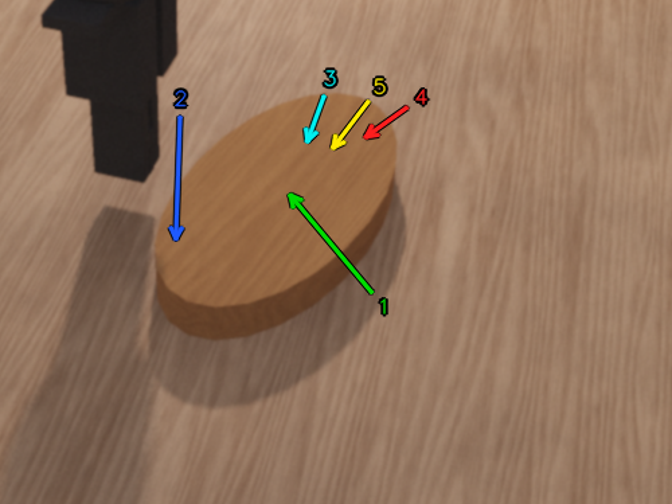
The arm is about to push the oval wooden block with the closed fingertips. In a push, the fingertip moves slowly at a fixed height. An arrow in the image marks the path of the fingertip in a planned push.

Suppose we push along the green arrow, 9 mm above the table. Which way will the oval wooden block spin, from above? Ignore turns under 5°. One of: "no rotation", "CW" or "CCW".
CCW
